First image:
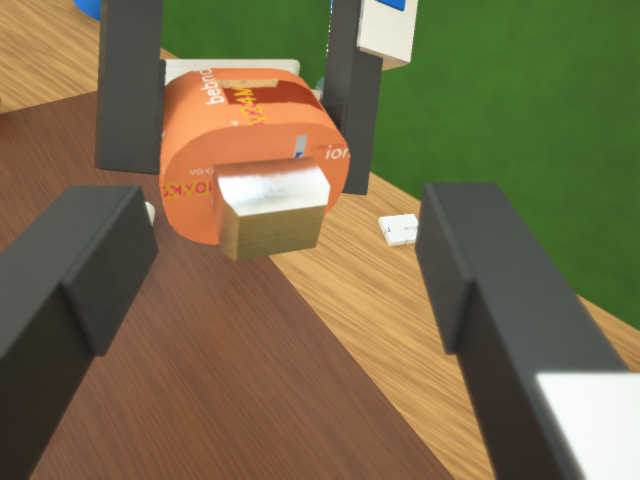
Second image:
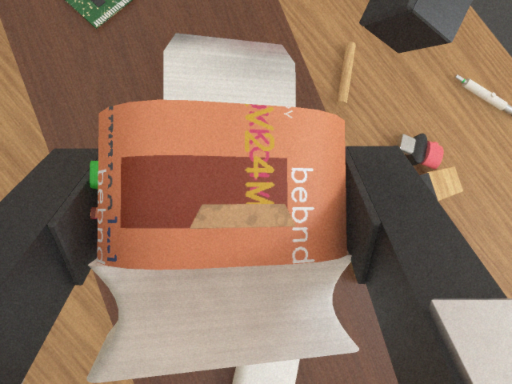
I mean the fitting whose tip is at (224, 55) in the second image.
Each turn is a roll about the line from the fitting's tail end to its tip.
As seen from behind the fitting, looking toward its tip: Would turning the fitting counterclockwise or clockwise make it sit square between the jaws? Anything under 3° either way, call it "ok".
counterclockwise
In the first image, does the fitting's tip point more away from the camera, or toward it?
toward
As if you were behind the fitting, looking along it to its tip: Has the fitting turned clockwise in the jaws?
yes
